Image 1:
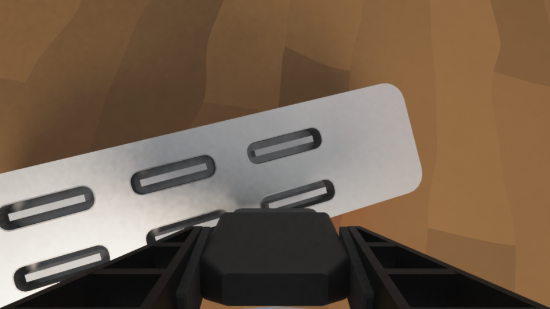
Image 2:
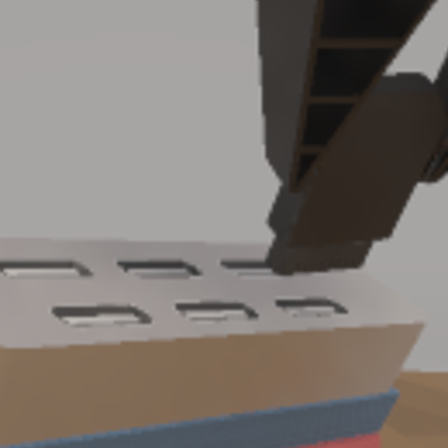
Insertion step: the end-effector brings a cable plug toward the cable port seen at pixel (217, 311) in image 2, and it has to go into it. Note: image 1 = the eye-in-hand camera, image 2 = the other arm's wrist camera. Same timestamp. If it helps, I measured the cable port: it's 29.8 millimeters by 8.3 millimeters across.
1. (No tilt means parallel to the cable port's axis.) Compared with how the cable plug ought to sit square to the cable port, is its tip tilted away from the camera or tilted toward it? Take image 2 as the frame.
Away from the camera
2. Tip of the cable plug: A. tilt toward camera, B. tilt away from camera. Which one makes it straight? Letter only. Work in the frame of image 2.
A
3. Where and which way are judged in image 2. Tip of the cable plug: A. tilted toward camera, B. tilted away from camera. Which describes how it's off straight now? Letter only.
B
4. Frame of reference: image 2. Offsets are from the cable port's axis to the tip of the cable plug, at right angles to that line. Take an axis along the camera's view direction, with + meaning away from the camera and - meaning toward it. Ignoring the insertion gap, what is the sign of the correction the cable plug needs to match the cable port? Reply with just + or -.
-
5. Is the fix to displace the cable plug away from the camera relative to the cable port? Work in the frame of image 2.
No
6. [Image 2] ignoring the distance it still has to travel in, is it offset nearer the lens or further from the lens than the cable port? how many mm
further from the lens, 23.1 mm
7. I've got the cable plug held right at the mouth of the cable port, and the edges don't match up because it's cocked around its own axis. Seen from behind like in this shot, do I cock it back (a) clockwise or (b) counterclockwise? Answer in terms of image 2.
b
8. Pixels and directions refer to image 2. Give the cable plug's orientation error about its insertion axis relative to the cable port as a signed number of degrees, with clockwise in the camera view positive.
14°
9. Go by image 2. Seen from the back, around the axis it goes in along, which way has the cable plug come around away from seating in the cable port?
Clockwise
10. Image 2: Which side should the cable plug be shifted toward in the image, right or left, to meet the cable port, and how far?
Left, 16.8 mm
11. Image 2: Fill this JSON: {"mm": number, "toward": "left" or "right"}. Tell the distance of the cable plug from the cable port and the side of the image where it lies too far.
{"mm": 16.8, "toward": "right"}
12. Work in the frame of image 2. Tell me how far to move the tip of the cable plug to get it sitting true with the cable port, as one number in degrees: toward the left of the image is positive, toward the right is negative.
2°
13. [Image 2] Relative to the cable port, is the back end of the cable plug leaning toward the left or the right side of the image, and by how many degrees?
Toward the left side, 2 degrees
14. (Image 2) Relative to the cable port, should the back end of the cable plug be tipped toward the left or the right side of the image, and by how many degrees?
Toward the right side, 2 degrees
